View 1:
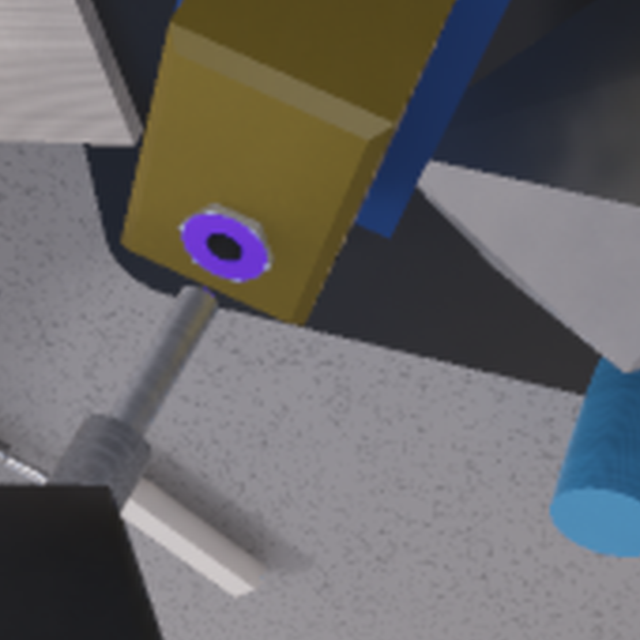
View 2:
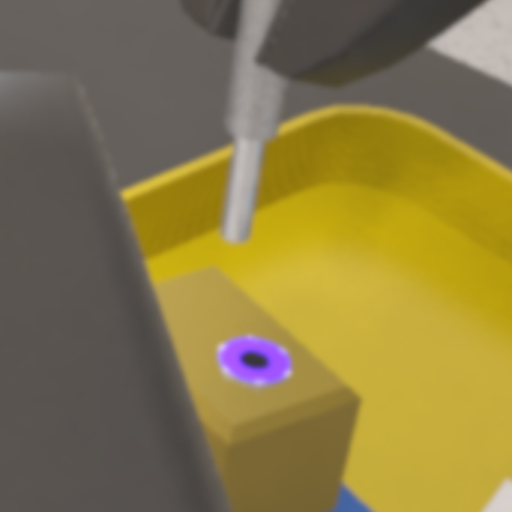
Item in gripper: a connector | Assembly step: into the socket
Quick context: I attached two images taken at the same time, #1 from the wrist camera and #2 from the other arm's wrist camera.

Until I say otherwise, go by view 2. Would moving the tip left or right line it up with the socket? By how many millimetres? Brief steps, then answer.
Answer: Tip at (234, 237), socket at (254, 360)
Gap along the axis ≈ 13.8 mm
Pushed straight in, it lands at (219, 318)
Its miss has a component of 42.4 px left
Scale that way ≈ 7.33 px/mm
Offset = 42.4 / 7.33 = 5.8 mm
=> 5.8 mm right
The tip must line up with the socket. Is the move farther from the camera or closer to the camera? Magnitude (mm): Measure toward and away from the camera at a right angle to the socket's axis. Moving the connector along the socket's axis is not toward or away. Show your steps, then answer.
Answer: View 2: tip at (234, 237), socket at (254, 360)
View 1: tip at (202, 296), socket at (224, 247)
Let g be the gap along the axis, d the offset away from view 2's camera, and s the offset to the right in view 2
s ≈ -5.8 mm
In view 2 it looks 15.8 mm out along the axis: 0.8 g + 0.59 d + 0.01 s = 15.8
In view 1 it looks 5.0 mm out along the axis: 0.8 g - 0.48 d + 0.37 s = 5.0
Solving: g = 13.8 mm, d = 8.1 mm
=> 8.1 mm closer
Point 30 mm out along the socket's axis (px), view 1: (107, 471)
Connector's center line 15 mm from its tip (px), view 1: (132, 415)
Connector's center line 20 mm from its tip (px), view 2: (253, 112)
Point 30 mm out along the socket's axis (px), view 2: (292, 175)
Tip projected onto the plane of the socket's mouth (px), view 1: (255, 193)
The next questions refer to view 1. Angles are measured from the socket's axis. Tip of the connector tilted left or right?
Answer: Right
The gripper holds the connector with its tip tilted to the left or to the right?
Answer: The tip is tilted to the right.
